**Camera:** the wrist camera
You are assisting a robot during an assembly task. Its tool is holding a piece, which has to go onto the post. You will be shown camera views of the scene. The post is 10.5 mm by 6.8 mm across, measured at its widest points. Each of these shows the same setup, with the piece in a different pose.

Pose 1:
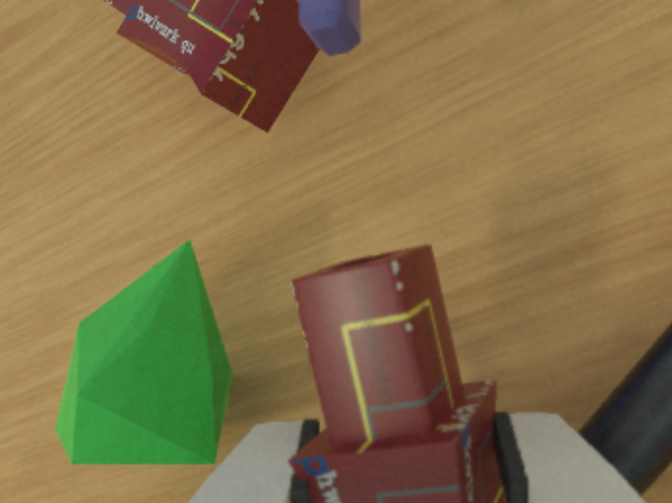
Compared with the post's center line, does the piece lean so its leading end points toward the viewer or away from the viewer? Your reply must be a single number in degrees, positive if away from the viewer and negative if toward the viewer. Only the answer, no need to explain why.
-18
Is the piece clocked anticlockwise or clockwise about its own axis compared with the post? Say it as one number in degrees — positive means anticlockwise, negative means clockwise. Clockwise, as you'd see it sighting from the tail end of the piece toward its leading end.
5
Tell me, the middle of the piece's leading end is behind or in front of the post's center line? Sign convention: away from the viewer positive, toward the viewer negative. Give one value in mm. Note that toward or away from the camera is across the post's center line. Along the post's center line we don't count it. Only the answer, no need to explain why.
4.2
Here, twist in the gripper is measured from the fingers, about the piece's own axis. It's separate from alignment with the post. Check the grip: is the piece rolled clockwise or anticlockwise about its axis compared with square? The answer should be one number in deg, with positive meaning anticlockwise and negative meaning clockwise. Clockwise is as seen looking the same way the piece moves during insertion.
18
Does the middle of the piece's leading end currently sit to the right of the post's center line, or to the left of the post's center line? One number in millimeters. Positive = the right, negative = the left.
3.8
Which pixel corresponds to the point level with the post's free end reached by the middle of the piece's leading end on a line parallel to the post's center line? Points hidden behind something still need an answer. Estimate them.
(358, 57)
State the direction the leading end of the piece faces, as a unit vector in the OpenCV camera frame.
[-0.22, -0.97, -0.09]

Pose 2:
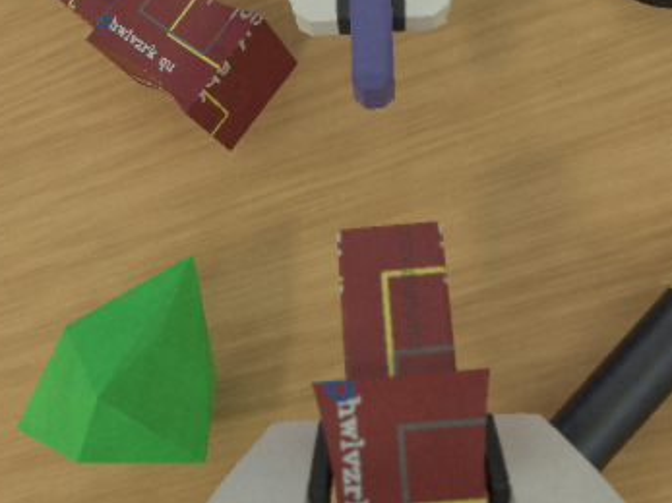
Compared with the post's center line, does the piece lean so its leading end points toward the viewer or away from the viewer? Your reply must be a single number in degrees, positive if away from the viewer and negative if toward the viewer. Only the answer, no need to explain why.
6
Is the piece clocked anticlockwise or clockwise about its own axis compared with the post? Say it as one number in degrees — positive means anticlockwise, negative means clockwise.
1
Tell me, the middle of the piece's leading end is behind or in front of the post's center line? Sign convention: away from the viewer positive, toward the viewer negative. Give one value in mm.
-3.8
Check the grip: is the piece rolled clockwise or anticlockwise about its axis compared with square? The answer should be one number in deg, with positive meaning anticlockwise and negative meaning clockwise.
1
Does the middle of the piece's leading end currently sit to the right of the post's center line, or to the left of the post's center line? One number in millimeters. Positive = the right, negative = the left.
1.8
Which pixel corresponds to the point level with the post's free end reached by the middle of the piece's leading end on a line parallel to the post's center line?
(385, 87)
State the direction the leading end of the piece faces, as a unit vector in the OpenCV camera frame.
[-0.07, -0.95, 0.31]

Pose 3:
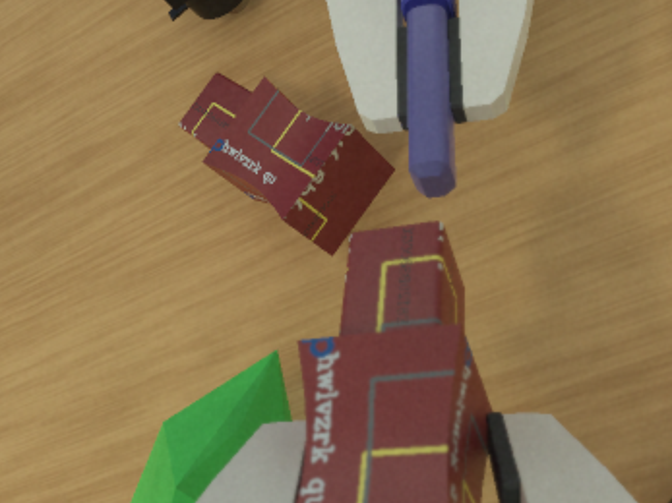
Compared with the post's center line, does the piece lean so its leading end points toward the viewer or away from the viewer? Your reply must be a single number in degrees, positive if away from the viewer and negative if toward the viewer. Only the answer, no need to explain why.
15
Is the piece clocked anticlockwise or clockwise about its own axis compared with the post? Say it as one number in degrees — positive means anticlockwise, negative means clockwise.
2
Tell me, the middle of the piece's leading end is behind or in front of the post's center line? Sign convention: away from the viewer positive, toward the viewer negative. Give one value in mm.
1.6
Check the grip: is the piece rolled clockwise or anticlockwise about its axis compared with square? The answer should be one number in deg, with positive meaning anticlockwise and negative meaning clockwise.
13
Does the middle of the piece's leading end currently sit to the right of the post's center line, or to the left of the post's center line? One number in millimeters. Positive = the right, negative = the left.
-3.9
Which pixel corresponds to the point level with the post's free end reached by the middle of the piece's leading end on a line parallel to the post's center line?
(409, 192)
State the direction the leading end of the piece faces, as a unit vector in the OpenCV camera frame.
[0.07, -0.80, 0.59]

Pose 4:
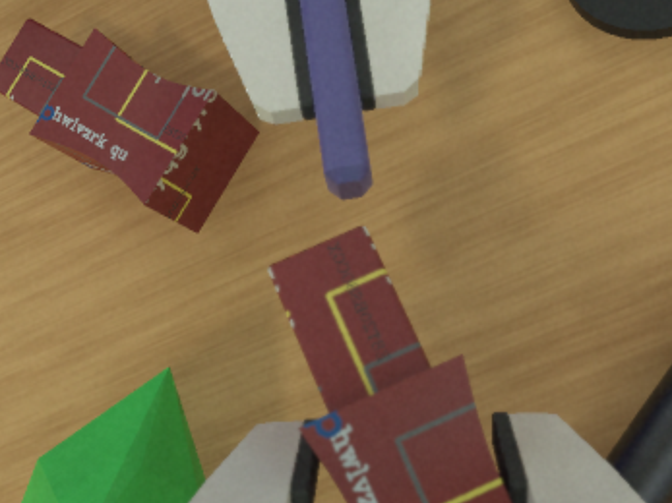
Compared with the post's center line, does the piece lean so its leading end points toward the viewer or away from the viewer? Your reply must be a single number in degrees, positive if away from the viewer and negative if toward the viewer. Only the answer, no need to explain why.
1
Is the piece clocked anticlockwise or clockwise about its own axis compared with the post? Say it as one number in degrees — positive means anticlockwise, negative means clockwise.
0
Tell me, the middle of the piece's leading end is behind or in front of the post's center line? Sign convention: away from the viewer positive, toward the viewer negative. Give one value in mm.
2.7
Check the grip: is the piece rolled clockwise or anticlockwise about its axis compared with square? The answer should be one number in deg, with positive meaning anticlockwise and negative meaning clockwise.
0
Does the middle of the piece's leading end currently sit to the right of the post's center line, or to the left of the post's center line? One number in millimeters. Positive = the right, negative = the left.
-5.5
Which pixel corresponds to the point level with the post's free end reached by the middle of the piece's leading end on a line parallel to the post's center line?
(314, 201)
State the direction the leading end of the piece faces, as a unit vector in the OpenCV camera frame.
[-0.41, -0.88, 0.23]
